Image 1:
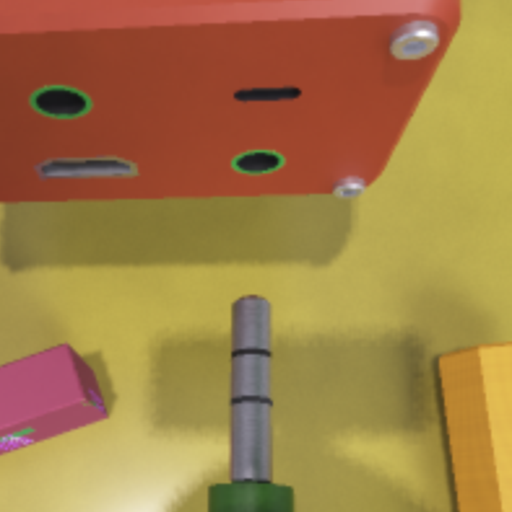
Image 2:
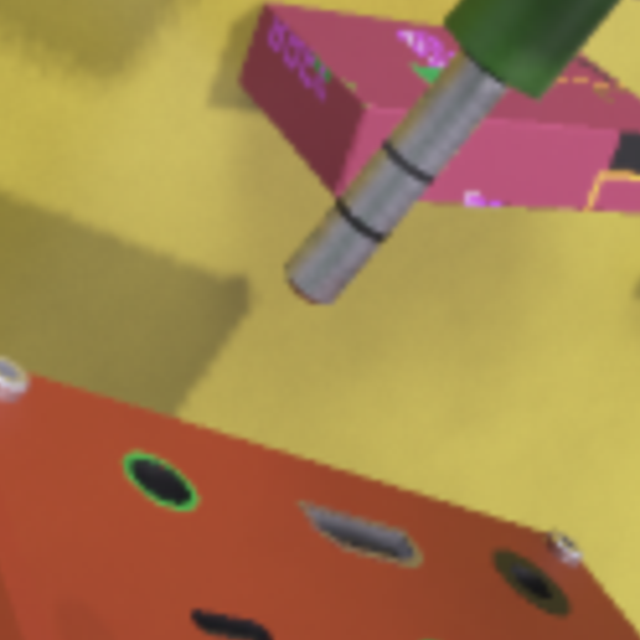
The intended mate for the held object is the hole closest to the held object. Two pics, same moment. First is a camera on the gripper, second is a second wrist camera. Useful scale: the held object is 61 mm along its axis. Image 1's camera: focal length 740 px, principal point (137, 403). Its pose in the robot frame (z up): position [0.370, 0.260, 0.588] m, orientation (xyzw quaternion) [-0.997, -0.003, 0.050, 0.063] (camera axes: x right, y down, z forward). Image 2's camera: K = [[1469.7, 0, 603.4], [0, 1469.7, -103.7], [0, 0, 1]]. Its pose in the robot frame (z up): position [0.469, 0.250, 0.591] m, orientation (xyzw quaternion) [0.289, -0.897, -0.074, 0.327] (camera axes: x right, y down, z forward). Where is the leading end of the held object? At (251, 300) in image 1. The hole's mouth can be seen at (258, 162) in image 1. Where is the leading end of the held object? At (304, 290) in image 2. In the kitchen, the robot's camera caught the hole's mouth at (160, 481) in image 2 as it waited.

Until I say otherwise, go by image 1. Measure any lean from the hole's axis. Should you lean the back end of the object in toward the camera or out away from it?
away

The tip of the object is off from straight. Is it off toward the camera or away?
away

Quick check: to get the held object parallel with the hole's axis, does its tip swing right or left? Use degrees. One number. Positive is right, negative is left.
0

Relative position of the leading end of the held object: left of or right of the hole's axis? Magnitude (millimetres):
Left, 1 mm
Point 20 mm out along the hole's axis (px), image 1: (258, 281)
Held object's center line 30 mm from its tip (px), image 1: (250, 488)
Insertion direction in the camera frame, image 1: [0.01, -0.99, 0.13]
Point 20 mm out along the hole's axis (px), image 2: (277, 312)
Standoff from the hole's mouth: 23 mm
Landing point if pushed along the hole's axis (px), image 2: (170, 483)
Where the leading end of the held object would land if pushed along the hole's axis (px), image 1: (250, 162)

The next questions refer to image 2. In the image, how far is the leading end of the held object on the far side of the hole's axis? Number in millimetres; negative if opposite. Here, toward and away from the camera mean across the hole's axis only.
1
